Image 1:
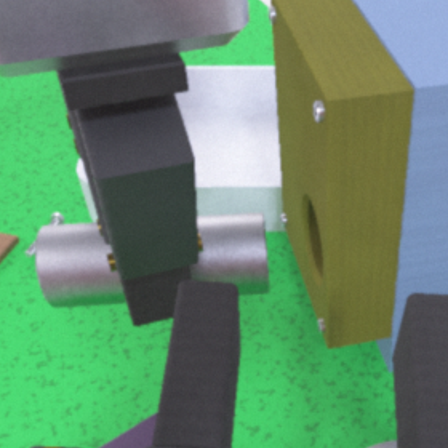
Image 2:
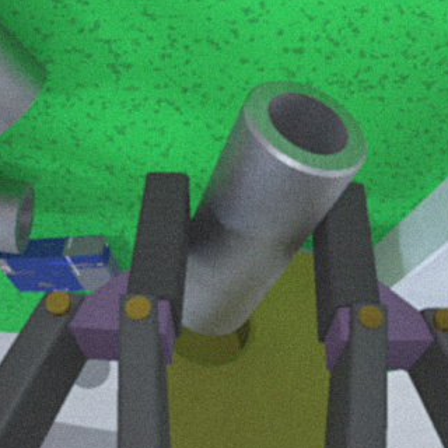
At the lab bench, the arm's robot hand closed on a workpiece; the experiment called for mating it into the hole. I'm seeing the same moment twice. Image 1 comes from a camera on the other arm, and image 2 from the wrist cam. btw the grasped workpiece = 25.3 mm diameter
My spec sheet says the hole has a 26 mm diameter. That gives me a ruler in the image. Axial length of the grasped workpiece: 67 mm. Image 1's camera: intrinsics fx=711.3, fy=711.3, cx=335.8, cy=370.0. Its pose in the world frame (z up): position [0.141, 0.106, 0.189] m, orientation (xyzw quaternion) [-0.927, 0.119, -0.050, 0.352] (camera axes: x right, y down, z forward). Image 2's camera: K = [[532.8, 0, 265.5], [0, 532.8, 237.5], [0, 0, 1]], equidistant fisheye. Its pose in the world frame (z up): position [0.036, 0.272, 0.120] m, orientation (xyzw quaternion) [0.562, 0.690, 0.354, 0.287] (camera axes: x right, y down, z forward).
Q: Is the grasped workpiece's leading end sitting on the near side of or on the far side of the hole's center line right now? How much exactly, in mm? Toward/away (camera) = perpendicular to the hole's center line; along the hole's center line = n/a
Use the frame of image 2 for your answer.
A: Far side, 0.4 mm

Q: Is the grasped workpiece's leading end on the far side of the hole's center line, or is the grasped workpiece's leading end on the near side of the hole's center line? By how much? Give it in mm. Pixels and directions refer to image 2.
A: Far side, 0.4 mm

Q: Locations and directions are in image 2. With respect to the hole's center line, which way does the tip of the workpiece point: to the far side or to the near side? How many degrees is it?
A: Near side, 2°

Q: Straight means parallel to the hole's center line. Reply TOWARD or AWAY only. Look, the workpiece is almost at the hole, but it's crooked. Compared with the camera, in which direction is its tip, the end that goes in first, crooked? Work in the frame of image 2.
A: TOWARD

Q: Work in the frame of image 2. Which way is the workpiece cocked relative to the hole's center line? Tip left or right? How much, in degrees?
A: Left, 9°

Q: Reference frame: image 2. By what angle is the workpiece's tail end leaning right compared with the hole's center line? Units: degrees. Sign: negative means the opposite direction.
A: 9

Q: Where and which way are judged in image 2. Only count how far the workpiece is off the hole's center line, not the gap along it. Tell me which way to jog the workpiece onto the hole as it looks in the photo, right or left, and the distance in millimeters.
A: Right, 1.9 millimeters
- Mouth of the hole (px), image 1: [312, 240]
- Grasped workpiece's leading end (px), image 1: [266, 253]
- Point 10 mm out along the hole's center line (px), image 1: [281, 245]
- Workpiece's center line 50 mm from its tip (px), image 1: [105, 263]
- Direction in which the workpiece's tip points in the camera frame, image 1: [1.00, -0.08, 0.06]
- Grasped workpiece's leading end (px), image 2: [208, 294]
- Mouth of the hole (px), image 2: [209, 321]
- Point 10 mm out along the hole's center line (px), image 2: [212, 306]
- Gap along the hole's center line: 15.2 mm
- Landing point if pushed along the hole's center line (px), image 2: [203, 318]
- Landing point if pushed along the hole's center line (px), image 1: [313, 245]
